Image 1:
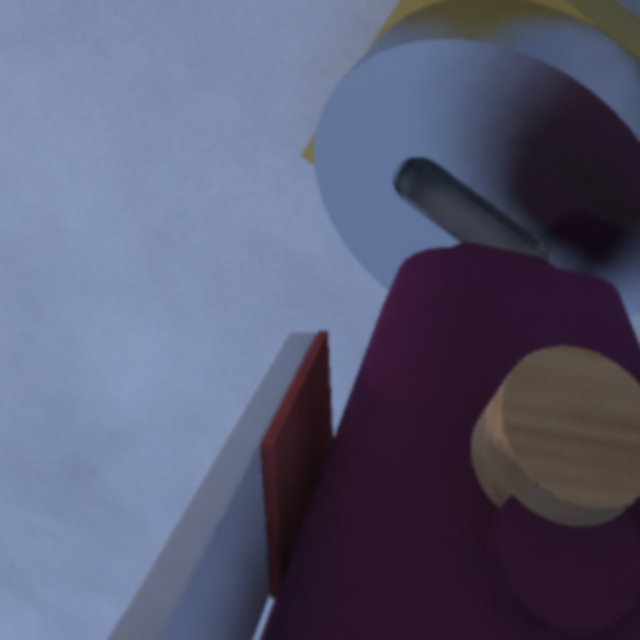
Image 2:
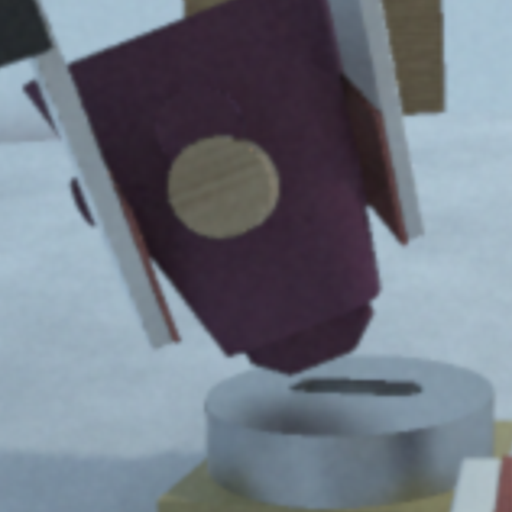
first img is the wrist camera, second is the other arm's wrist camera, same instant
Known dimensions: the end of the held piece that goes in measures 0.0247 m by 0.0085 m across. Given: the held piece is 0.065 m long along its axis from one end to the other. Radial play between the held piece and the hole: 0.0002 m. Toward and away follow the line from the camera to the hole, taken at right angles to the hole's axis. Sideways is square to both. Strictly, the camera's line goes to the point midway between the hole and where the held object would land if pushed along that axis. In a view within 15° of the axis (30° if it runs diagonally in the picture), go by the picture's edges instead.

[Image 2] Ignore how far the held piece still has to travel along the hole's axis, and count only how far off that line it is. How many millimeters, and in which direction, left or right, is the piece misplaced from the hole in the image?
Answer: 6.0 mm, left
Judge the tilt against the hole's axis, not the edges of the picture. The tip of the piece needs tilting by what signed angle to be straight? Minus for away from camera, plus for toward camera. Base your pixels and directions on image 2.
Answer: -6°
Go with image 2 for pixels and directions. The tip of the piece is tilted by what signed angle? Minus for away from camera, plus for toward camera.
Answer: +6°
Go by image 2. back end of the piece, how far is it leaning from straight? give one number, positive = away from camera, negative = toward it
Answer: +6°
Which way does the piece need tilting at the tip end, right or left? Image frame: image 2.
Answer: Left
